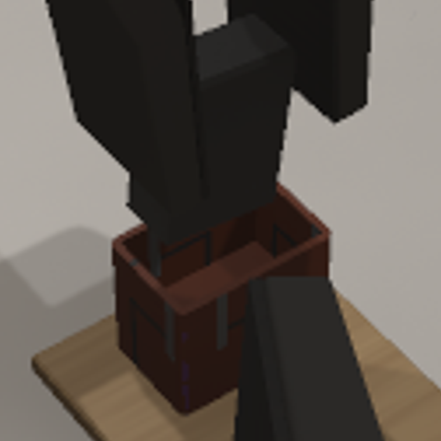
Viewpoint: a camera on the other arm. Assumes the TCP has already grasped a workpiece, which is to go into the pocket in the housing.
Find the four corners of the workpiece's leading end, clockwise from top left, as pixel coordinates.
x=134, y=211, x=231, y=171, x=266, y=203, x=167, y=245

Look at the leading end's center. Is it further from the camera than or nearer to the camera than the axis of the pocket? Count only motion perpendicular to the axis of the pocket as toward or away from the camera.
Nearer

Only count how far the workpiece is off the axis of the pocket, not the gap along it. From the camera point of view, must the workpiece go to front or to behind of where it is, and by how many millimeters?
To behind, 4.3 mm

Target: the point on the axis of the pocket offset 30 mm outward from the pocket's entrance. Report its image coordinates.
x=221, y=73

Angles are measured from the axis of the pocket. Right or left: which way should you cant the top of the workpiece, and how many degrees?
Left, 6 degrees

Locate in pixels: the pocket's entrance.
x=221, y=237

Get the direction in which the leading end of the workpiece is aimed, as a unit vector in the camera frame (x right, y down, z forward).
[-0.02, 0.67, 0.74]

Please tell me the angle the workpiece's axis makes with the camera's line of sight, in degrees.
49

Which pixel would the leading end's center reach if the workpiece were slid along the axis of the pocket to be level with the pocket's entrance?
x=200, y=260

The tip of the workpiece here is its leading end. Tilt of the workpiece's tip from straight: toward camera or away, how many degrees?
Toward, 3°

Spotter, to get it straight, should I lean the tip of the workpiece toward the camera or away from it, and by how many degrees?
Away from the camera, 3°

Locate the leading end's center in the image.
x=200, y=207
